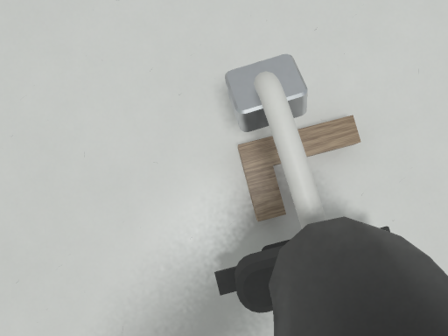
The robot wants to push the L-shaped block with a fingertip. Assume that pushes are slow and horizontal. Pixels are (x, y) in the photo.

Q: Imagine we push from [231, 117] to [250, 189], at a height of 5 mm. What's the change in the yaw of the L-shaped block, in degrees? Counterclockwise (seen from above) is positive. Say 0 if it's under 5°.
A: 37
